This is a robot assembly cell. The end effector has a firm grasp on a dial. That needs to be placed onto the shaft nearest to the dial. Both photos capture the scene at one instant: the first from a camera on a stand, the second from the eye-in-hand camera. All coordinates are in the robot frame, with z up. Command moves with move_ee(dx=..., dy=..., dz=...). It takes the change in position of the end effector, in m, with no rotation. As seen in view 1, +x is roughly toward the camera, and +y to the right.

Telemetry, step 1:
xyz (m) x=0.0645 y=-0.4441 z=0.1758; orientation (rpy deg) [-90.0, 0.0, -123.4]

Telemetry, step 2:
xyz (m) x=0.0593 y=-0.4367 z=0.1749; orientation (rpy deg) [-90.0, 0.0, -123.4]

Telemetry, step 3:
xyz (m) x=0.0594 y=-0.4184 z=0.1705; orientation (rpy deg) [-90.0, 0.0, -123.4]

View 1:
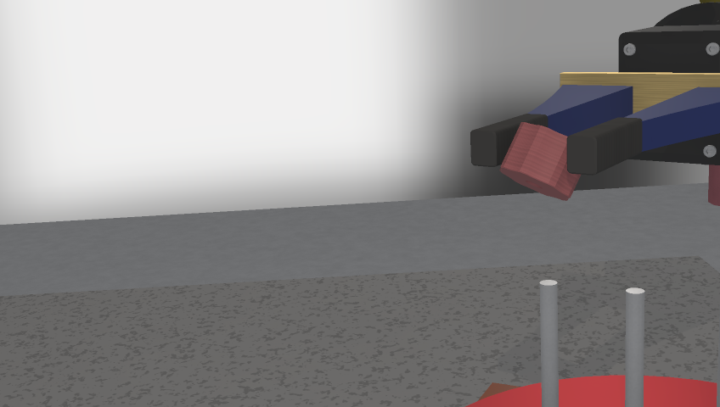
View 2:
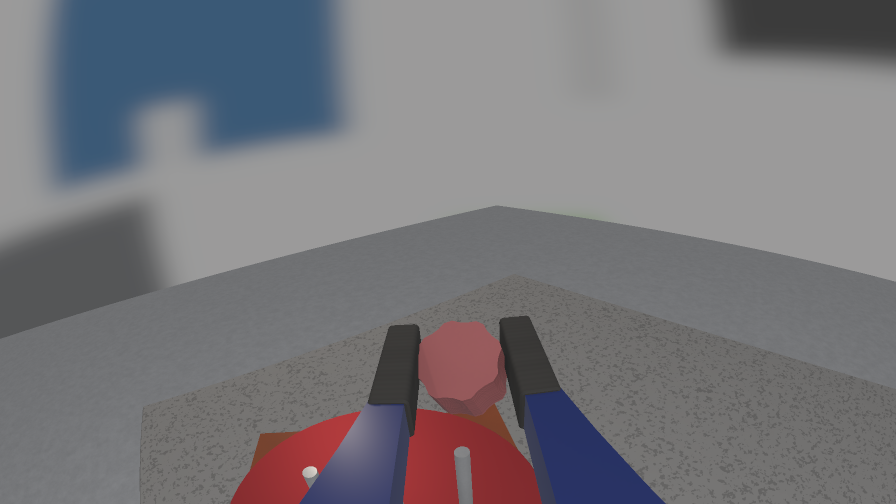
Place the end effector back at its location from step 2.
move_ee(dx=-0.0001, dy=-0.0183, dz=0.0044)
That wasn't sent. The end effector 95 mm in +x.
move_ee(dx=0.0950, dy=0.0000, dz=0.0000)
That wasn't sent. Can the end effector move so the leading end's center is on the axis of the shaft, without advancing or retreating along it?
move_ee(dx=0.0019, dy=0.0039, dz=0.0000)
